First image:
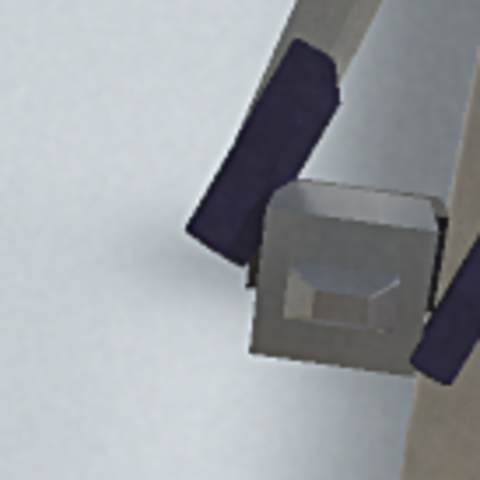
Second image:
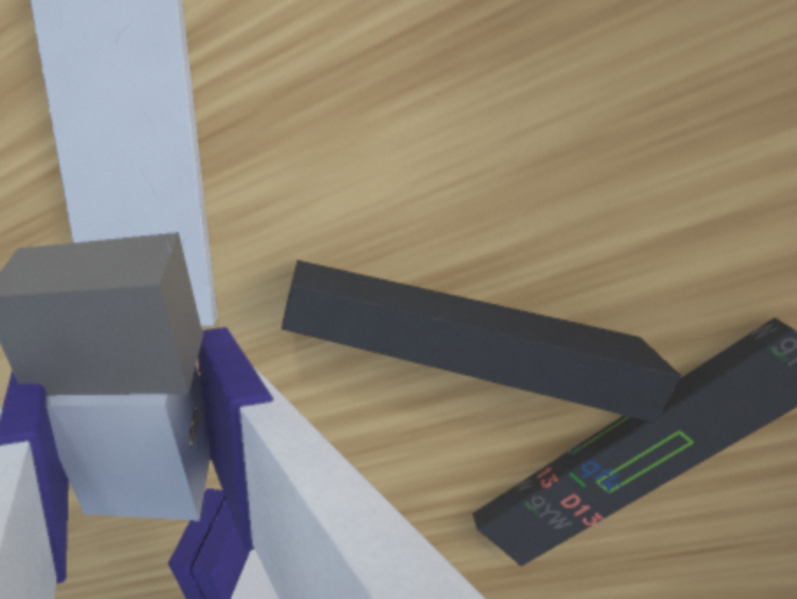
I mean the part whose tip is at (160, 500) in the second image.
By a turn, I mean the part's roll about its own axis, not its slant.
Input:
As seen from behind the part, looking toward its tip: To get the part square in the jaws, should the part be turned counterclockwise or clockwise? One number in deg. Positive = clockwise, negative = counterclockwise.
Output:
-21

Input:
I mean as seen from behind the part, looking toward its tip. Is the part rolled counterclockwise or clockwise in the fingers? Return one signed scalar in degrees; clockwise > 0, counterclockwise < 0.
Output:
21

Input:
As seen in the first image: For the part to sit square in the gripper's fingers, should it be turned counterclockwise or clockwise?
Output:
Clockwise
